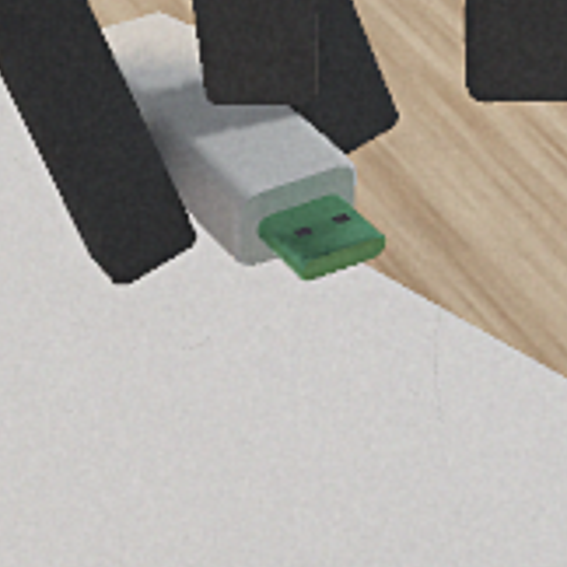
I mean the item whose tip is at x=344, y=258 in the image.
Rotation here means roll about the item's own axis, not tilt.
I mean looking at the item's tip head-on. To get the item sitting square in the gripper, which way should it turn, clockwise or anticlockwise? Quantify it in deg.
18° anticlockwise
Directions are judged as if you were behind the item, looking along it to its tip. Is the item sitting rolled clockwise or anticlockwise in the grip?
anticlockwise
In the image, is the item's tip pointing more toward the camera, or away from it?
toward
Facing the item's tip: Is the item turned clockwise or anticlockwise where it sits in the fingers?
clockwise
